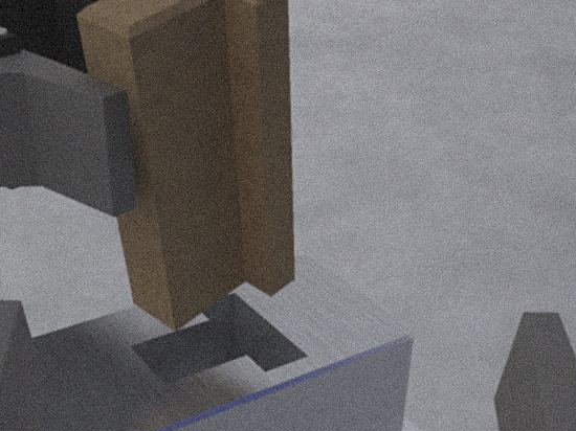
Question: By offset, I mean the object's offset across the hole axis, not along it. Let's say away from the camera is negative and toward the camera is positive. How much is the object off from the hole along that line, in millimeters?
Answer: +1.0 mm
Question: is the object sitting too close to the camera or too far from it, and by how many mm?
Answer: too close to the camera, 1.0 mm
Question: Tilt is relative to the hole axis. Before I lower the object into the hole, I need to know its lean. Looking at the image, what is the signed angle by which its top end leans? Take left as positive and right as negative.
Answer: 4°
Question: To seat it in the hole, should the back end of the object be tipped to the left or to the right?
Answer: right
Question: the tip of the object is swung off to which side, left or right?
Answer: right
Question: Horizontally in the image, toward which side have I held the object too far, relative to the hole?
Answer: The left.
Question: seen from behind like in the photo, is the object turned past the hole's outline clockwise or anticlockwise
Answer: anticlockwise
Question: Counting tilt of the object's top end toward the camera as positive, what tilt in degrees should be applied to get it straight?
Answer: -10°
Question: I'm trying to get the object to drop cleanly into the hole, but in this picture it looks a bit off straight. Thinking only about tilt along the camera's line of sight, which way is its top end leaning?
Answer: Toward the camera
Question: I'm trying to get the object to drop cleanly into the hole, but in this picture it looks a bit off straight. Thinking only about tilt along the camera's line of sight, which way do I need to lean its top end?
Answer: Away from the camera
